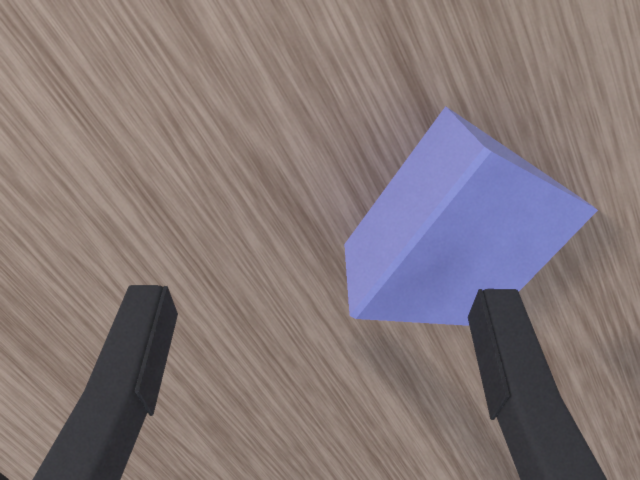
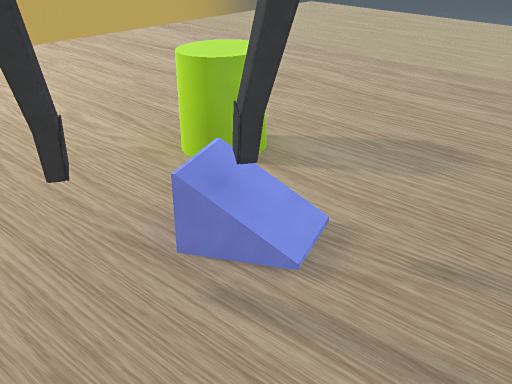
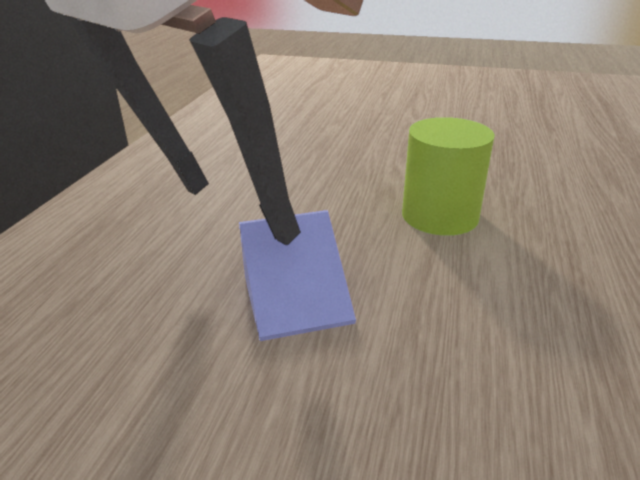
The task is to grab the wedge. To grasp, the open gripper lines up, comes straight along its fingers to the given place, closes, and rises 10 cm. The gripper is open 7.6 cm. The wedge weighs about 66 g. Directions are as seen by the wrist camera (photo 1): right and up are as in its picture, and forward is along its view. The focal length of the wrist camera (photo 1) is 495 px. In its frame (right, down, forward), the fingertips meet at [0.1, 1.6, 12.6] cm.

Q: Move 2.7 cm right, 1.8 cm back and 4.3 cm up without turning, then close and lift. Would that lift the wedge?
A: No.
